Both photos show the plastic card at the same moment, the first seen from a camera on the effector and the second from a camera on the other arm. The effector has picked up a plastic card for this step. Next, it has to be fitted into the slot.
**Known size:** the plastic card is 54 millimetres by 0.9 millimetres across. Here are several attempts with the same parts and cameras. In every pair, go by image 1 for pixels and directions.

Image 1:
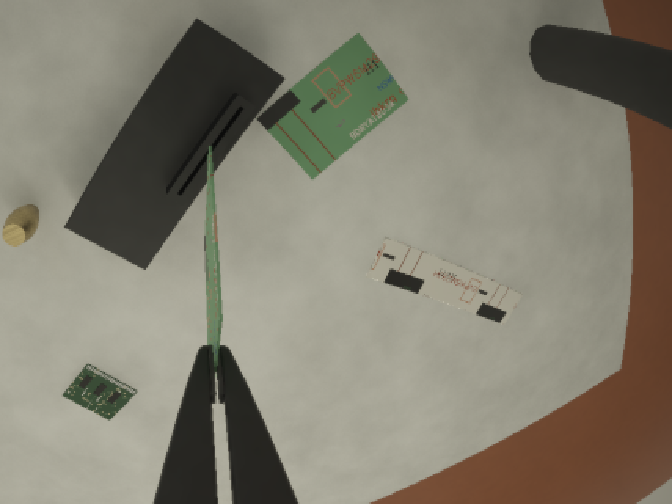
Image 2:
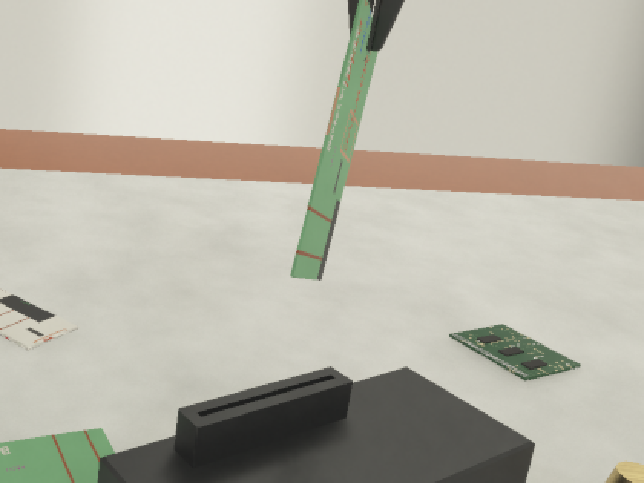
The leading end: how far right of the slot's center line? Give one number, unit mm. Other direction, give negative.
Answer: -3.4
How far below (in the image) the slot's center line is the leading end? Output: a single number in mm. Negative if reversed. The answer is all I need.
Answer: 13.2
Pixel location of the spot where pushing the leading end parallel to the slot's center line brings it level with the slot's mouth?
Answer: (202, 176)
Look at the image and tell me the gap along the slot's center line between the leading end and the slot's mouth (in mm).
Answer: 35.6 mm

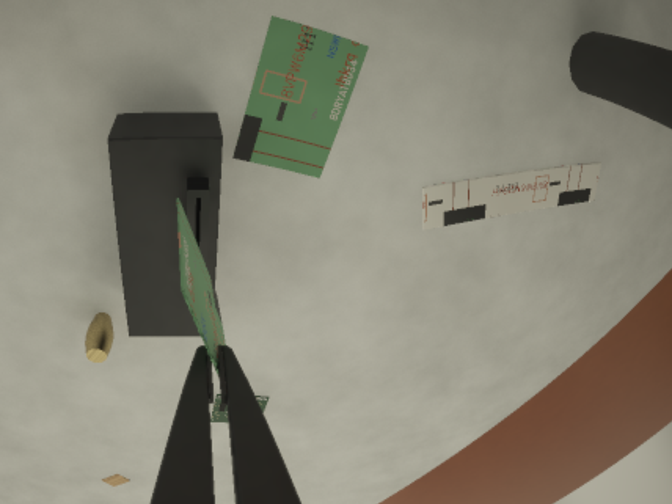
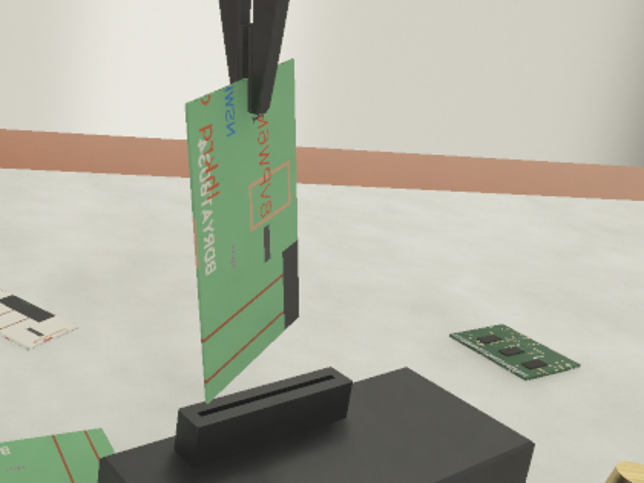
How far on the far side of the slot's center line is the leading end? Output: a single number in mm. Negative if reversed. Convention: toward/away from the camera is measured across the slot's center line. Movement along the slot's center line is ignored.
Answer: -8.4
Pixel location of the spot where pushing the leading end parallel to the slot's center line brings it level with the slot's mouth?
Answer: (197, 231)
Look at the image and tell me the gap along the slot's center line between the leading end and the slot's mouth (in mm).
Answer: 15.1 mm

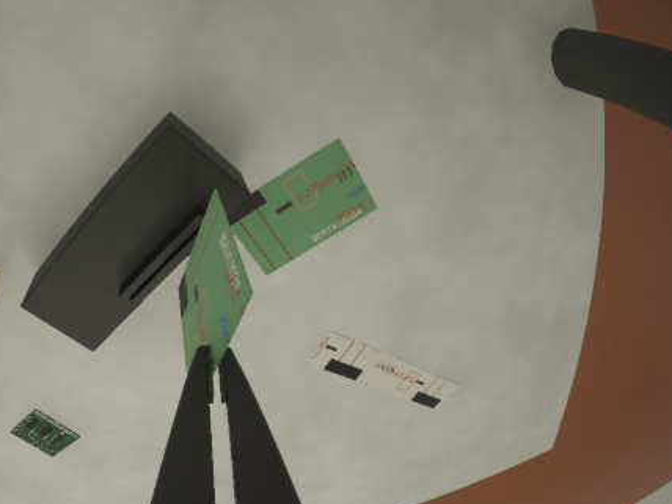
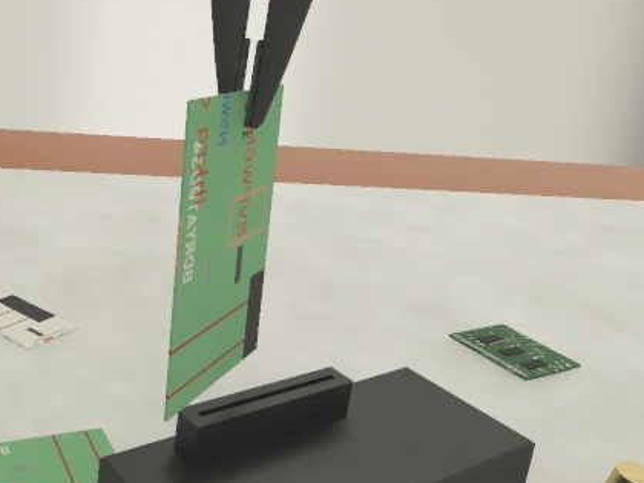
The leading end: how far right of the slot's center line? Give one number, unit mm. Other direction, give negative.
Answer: 16.1
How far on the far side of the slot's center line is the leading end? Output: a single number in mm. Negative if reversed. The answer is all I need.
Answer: -17.4
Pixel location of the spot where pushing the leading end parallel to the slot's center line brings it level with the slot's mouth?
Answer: (195, 231)
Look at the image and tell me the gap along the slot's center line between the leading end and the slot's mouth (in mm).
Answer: 10.3 mm

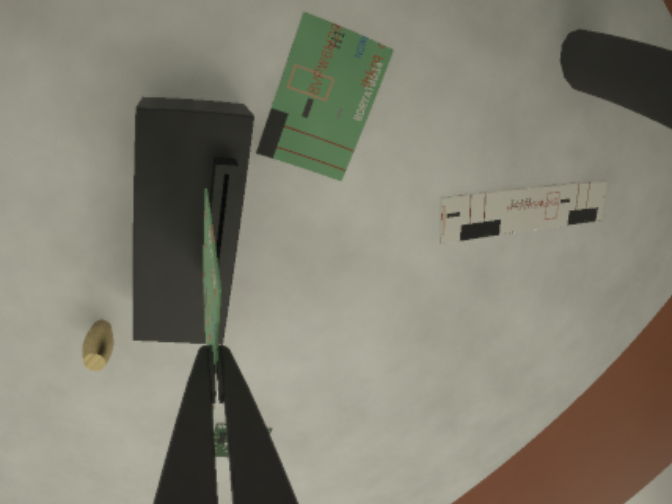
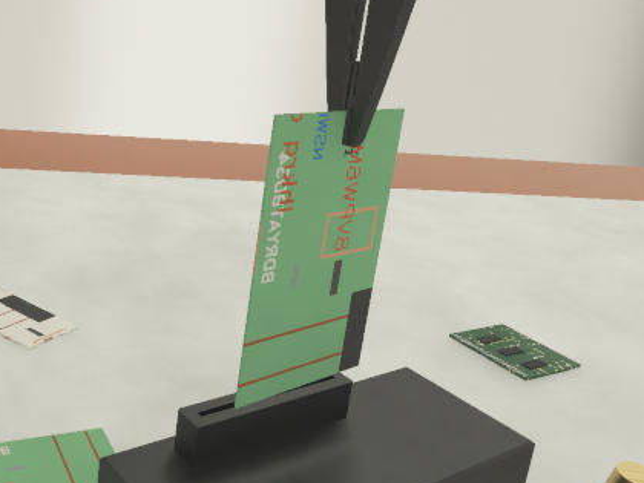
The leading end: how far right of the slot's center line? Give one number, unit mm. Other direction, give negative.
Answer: -8.3
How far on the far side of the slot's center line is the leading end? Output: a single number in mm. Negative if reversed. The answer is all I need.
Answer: 3.1
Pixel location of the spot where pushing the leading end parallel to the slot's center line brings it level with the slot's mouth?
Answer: (204, 236)
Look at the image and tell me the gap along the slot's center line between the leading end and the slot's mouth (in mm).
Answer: 6.1 mm

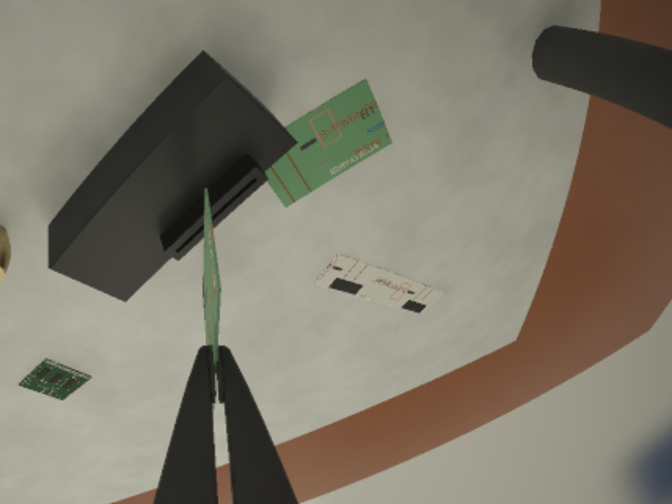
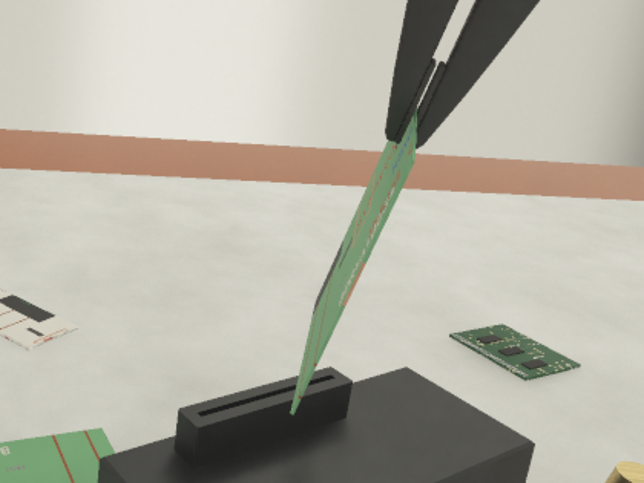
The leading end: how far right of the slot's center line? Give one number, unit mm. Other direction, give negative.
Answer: -9.3
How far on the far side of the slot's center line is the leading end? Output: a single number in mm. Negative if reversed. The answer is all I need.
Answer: 0.4
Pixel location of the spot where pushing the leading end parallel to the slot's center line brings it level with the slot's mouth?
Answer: (197, 223)
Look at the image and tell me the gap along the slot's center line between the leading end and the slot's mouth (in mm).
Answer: 14.6 mm
